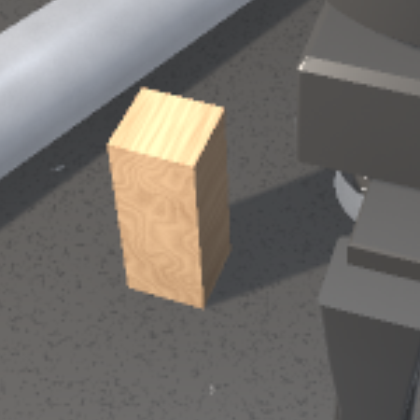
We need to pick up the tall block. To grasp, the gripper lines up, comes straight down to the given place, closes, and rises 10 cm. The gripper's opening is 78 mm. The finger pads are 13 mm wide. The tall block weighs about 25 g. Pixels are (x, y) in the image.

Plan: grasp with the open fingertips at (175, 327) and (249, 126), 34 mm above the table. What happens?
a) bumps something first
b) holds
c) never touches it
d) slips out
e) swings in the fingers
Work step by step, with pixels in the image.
Way in: clear.
The fingers overlap it by 33 mm from their tips.
Width at the pads: 23 mm
Once gripped, the pads press on it head-on.
Weight: about 25 g
Center of mass: (174, 202), 12 mm horizontally from the middle of where it's gripped
The pads can hold that.
Answer: b
